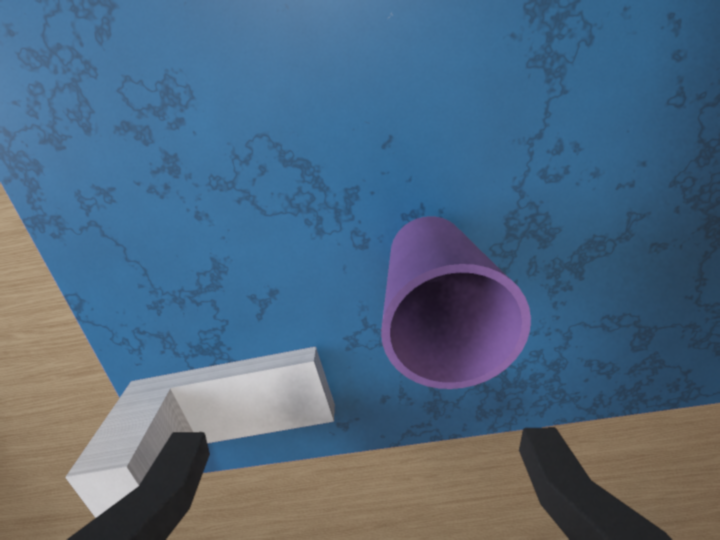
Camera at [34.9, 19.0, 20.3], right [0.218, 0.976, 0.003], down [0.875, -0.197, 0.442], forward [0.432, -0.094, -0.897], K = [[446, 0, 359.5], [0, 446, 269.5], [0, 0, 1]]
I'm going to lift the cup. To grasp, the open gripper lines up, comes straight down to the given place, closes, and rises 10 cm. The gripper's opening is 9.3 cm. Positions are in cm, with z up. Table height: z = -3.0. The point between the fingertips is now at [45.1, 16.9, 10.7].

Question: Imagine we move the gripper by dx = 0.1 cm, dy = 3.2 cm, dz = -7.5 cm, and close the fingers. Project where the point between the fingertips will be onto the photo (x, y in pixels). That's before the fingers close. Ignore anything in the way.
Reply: [432, 298]

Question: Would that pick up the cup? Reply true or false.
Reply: true

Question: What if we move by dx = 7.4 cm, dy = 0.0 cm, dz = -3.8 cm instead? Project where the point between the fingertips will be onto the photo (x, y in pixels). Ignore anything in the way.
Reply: [398, 492]

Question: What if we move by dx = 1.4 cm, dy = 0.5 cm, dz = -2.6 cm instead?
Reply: [385, 410]
